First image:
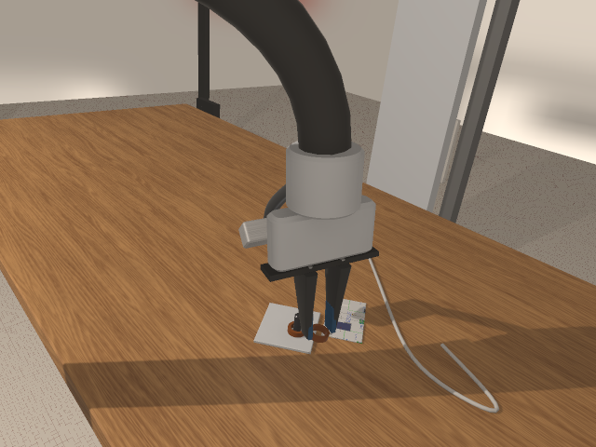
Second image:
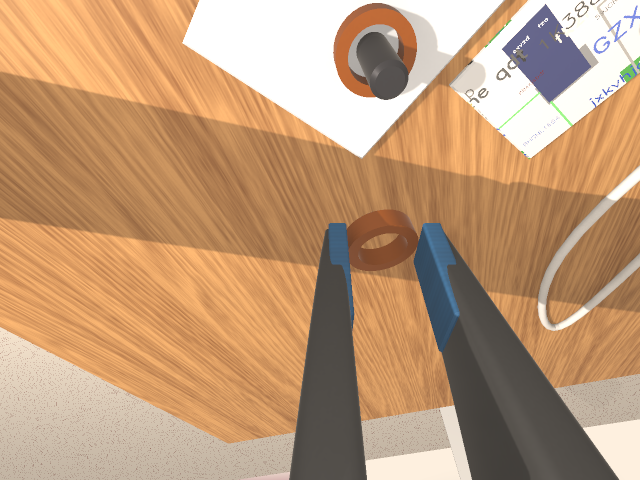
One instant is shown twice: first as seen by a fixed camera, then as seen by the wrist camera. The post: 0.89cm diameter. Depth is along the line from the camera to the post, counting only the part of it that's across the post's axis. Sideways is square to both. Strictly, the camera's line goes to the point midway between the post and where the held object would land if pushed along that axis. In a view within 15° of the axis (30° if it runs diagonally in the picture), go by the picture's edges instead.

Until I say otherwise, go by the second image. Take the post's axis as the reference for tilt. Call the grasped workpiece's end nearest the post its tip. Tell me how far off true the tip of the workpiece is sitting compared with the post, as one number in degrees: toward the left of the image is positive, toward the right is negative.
3°
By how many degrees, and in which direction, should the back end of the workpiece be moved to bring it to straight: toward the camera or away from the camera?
7°, toward the camera
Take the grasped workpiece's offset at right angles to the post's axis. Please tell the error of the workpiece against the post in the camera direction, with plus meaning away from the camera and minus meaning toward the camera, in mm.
+40 mm
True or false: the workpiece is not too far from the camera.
False
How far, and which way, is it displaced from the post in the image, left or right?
16 mm left
